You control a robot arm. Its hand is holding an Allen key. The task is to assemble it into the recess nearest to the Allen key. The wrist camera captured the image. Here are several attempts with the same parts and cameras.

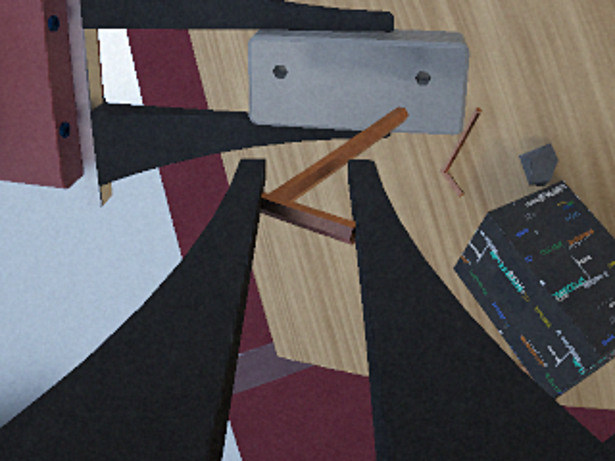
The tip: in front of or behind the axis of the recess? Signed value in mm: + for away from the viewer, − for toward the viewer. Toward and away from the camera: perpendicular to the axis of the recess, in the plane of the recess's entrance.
1.9
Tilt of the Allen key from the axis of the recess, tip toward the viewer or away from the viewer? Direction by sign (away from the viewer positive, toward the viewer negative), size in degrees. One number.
-1
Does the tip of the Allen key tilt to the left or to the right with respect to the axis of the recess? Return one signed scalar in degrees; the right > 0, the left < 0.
27
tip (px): (402, 113)
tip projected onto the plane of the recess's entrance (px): (402, 86)
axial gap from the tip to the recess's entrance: 22.6 mm

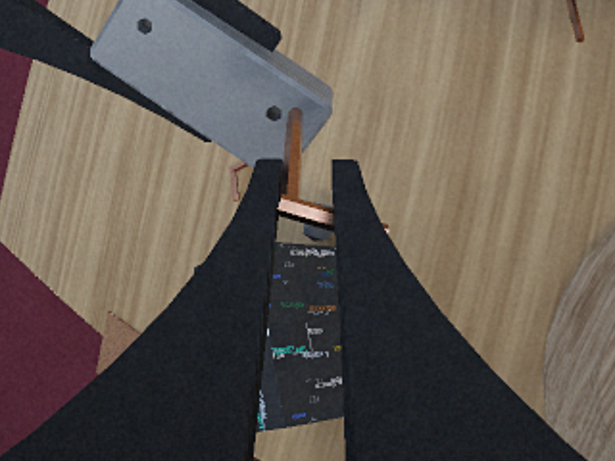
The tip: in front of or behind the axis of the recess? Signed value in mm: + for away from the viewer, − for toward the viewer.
-2.0
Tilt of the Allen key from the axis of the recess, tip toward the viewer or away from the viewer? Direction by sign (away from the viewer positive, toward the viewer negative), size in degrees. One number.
2
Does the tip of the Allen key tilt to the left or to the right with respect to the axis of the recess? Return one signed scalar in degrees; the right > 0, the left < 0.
-2
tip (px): (295, 113)
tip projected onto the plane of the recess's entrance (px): (296, 110)
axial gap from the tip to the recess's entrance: 2.3 mm

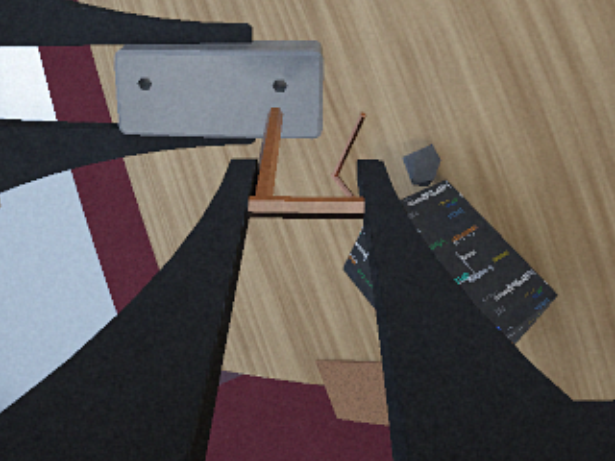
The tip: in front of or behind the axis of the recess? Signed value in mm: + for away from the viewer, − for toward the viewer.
0.0
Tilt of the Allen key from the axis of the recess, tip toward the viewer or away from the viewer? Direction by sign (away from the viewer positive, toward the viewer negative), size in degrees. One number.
0
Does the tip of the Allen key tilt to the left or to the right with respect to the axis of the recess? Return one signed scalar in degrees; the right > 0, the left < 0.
0
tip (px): (275, 113)
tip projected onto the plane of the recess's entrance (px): (279, 85)
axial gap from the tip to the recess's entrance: 25.1 mm

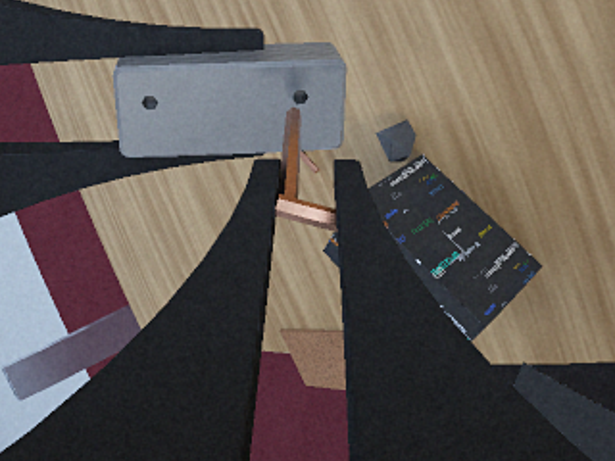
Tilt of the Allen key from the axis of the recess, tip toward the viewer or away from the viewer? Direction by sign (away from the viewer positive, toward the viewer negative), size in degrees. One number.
8
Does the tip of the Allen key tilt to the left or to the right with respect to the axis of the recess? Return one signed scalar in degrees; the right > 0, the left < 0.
7
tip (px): (294, 113)
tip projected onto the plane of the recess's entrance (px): (289, 98)
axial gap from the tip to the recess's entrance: 9.9 mm
